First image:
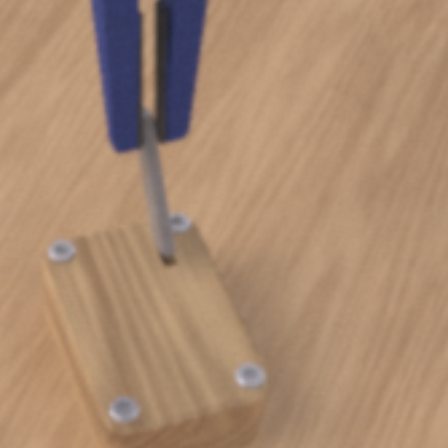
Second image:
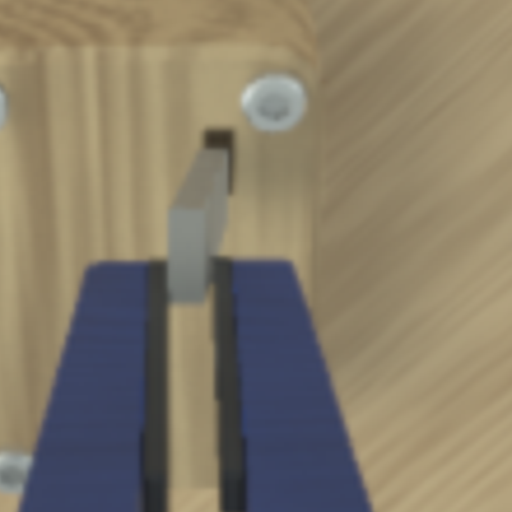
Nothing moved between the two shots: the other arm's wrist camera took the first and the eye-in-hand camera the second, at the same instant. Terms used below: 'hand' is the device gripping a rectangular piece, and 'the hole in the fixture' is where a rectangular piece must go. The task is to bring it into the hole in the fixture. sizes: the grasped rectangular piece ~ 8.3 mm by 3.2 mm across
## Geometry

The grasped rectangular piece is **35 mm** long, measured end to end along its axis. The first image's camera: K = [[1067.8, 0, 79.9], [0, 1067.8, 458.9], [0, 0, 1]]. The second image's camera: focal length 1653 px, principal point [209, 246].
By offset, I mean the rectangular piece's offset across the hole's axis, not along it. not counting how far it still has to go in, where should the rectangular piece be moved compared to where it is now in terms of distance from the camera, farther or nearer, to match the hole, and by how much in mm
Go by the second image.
nearer, 1 mm

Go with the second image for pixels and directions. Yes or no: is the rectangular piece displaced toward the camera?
No

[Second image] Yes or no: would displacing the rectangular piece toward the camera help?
Yes

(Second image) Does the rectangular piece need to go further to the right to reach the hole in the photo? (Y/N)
Y

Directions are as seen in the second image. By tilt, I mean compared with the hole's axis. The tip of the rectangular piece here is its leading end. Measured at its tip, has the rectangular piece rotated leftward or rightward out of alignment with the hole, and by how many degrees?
Rightward, 4°

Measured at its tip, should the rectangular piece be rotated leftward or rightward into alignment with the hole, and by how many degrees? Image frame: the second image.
Leftward, 4°

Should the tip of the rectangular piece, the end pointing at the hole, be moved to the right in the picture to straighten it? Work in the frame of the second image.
No

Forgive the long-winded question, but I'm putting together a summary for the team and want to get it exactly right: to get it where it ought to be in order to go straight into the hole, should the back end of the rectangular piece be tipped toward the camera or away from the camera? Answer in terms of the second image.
Away

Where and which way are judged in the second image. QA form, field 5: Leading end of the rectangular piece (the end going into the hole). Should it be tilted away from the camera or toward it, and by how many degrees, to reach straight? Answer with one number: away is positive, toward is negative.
-23°
